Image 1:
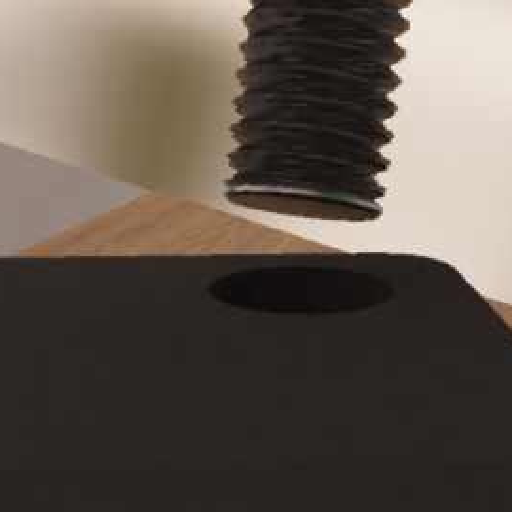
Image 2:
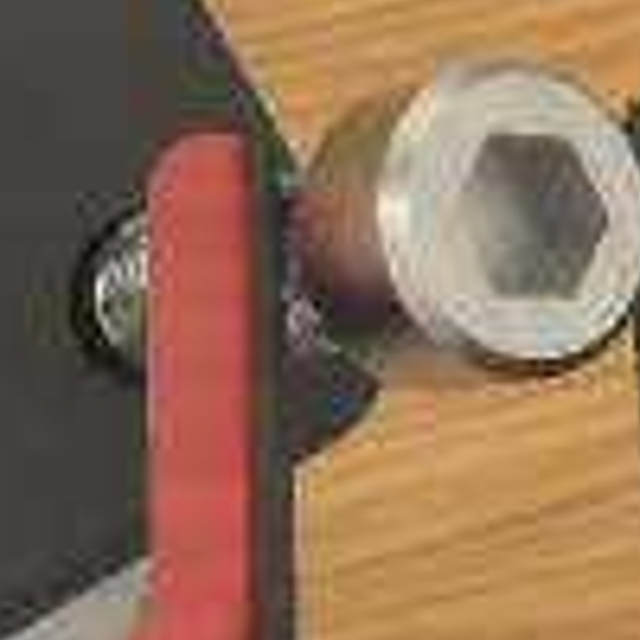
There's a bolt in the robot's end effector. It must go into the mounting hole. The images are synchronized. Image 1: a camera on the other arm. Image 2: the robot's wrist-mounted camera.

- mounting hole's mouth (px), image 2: (162, 299)

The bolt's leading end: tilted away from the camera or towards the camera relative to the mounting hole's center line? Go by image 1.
towards

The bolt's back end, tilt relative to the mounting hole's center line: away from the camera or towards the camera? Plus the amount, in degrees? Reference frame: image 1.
away, 18 deg
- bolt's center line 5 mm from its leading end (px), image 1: (315, 102)
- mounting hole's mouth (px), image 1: (301, 288)

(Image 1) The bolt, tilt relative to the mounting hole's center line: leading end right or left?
left

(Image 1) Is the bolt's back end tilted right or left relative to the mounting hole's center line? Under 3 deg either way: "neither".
right
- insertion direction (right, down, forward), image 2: [-0.28, 0.12, 0.95]
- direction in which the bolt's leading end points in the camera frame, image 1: [-0.13, 0.99, 0.10]
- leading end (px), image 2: (168, 294)
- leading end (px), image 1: (302, 209)
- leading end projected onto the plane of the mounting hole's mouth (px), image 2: (159, 300)
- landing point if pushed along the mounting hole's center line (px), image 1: (300, 289)
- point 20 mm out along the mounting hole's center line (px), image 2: (218, 261)

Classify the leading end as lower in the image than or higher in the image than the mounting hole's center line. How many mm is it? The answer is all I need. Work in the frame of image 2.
0 mm
